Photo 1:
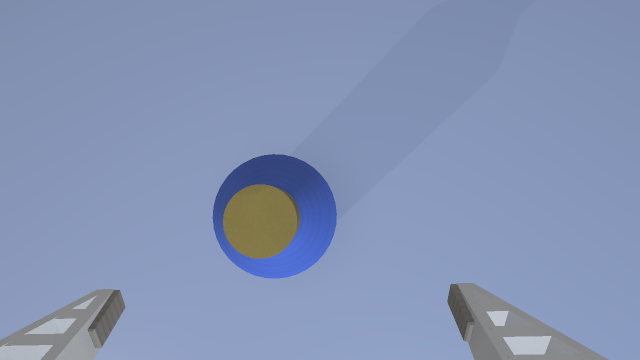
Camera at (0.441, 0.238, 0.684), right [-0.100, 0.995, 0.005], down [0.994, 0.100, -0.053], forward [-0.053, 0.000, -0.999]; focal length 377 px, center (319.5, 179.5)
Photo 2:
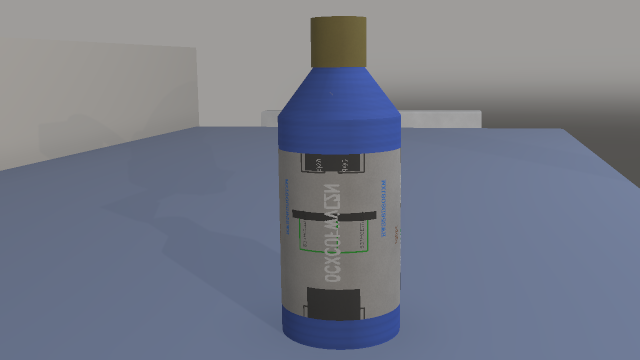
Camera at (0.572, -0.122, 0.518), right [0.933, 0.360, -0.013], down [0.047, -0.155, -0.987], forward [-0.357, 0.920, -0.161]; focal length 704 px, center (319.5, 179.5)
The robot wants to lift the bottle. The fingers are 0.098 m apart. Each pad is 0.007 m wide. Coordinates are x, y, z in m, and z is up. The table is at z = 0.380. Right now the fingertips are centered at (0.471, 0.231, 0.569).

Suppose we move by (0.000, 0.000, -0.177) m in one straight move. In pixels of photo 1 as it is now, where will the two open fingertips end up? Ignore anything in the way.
(242, 238) and (369, 236)

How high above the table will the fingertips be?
0.012 m

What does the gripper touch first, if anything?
The bottle

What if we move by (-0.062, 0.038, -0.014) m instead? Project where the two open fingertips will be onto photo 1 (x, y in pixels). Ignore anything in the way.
(275, 117) and (556, 113)

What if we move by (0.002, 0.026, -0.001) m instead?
(211, 312) and (532, 306)

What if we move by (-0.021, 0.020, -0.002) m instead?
(198, 235) and (513, 230)

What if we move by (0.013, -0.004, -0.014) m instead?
(128, 324) and (419, 319)

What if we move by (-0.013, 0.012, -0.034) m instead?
(202, 244) and (451, 240)

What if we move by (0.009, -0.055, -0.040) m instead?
(35, 282) and (277, 278)
